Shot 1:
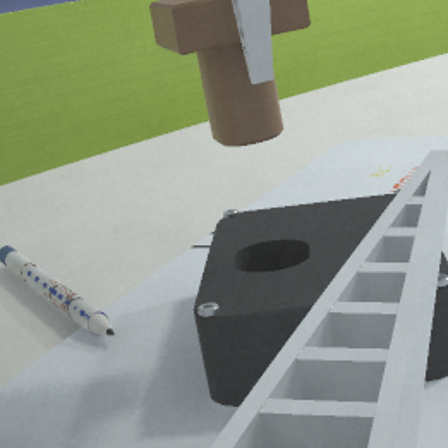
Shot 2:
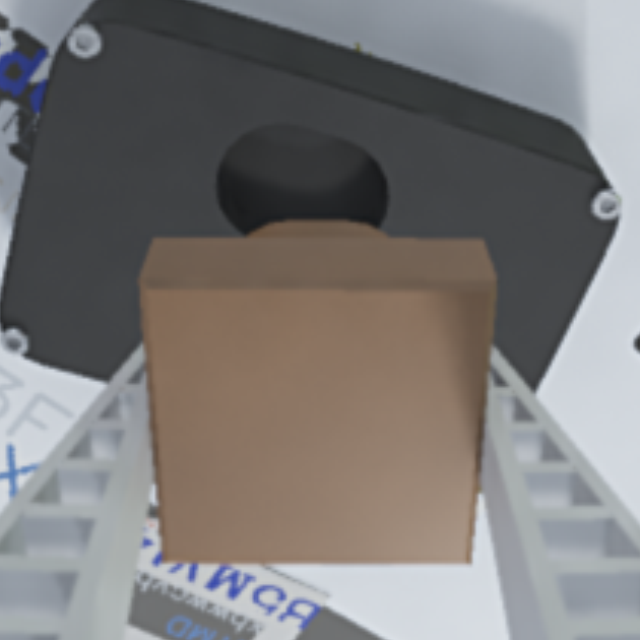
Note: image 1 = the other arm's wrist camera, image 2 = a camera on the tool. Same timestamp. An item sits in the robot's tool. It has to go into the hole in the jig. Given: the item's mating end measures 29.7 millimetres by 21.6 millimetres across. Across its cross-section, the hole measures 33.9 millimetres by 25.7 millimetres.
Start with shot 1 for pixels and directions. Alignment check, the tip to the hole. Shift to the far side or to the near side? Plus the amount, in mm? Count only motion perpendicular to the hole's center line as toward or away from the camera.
near side, 2.2 mm
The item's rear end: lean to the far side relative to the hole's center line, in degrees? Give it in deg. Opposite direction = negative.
-2
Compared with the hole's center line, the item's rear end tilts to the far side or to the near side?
near side
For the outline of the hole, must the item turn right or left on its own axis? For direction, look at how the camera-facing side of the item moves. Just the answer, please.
left
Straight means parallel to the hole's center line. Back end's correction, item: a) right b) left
a
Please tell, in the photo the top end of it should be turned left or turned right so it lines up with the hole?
right
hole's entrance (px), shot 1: [271, 255]
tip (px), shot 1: [248, 136]
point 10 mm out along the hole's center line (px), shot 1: [267, 226]
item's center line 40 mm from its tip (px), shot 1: [226, 14]
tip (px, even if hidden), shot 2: [318, 281]
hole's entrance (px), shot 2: [302, 192]
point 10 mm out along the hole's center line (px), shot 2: [302, 213]
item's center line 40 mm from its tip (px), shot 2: [317, 407]
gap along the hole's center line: 40.0 mm
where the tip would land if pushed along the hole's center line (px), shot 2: [316, 183]
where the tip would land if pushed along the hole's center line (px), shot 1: [264, 254]
